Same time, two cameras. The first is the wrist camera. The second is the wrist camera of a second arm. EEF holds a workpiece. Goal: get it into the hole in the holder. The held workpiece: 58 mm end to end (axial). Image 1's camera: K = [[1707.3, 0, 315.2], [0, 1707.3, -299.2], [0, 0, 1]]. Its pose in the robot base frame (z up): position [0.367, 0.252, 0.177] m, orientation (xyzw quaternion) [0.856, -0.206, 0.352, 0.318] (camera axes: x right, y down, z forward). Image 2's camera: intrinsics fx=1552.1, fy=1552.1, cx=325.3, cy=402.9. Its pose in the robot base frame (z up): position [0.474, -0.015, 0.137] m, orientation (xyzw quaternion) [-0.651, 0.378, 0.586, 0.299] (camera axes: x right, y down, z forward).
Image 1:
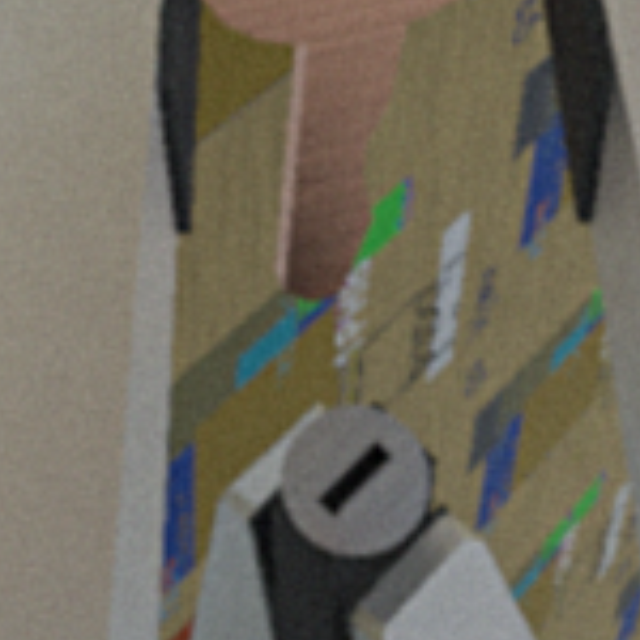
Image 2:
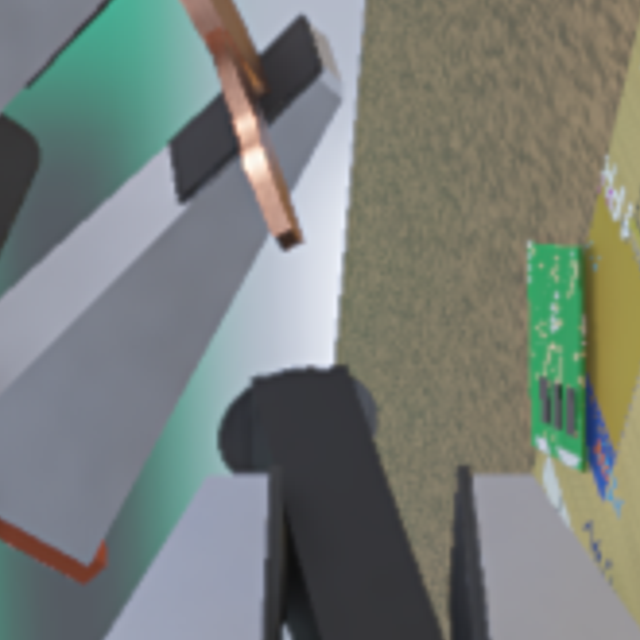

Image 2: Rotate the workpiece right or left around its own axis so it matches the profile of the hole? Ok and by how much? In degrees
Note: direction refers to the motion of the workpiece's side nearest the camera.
26° right
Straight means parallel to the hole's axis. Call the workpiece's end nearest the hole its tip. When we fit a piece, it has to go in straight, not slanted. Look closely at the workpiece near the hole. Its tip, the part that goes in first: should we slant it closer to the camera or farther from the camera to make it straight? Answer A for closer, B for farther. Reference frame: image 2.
A
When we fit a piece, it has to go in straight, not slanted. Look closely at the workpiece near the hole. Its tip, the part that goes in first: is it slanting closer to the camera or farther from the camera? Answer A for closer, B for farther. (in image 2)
B
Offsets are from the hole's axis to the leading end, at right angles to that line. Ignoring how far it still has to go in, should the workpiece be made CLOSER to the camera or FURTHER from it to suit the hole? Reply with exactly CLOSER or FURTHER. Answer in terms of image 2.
CLOSER
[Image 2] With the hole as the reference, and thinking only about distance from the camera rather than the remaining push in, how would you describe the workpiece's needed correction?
Closer to the camera
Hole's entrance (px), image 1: (355, 478)
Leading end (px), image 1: (321, 289)
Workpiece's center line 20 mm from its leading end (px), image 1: (340, 140)
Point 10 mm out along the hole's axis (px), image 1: (357, 428)
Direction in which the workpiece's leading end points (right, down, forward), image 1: [-0.07, 0.78, 0.63]
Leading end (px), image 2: (287, 240)
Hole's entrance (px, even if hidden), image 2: (298, 431)
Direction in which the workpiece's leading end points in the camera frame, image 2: [0.22, 0.68, -0.70]
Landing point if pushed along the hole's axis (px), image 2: (350, 425)
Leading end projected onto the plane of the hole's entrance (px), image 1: (320, 445)
